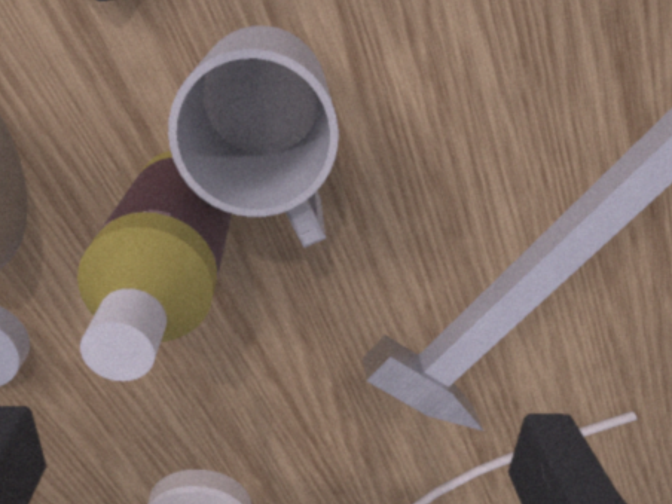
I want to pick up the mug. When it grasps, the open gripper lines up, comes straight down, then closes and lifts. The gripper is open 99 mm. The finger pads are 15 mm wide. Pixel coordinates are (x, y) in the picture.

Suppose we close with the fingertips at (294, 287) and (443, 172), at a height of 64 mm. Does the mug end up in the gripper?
No
